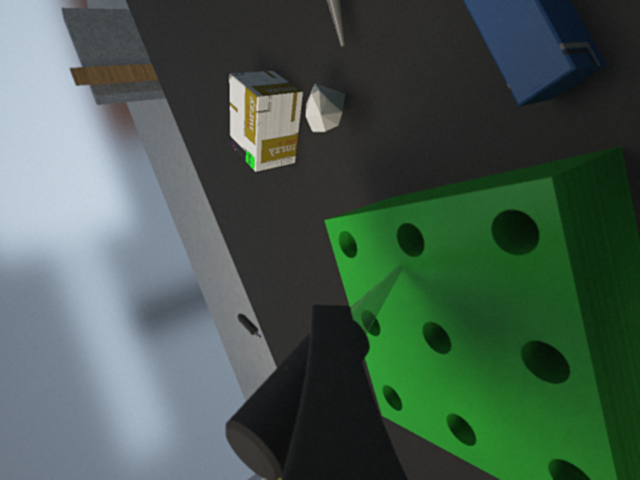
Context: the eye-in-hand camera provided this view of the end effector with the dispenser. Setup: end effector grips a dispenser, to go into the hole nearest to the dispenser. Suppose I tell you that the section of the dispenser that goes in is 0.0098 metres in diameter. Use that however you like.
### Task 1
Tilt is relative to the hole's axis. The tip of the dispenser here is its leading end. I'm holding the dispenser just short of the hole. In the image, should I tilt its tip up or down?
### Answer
Down
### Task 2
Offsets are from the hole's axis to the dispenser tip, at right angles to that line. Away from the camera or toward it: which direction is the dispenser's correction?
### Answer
Toward the camera.
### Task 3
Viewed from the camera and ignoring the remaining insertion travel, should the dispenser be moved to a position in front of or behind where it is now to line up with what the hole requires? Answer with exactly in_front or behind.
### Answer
in_front
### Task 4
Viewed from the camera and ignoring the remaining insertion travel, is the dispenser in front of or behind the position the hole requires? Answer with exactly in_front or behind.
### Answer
behind
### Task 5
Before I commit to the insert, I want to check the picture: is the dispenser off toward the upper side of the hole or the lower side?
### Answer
It's off toward the lower side in the picture.
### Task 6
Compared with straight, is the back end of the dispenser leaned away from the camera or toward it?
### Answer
Toward the camera
